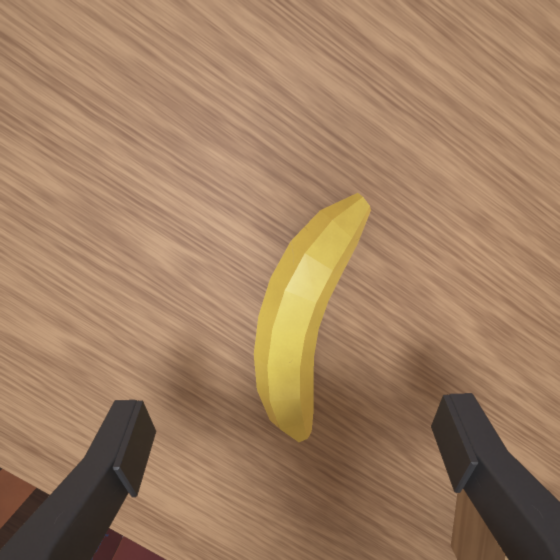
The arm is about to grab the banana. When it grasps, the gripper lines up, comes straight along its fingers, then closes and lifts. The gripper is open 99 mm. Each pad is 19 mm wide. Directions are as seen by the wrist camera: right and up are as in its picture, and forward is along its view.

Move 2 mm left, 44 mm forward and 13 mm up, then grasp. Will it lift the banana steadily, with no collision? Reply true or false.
true

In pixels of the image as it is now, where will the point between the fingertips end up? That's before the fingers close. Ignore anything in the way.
[285, 350]

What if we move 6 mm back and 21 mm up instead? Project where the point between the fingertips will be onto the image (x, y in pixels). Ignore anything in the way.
[292, 355]

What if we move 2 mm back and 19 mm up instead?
[292, 358]

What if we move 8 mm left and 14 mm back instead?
[268, 429]

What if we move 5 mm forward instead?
[291, 407]

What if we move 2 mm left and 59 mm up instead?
[285, 242]

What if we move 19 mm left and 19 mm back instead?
[230, 437]

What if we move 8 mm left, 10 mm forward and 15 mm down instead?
[270, 442]
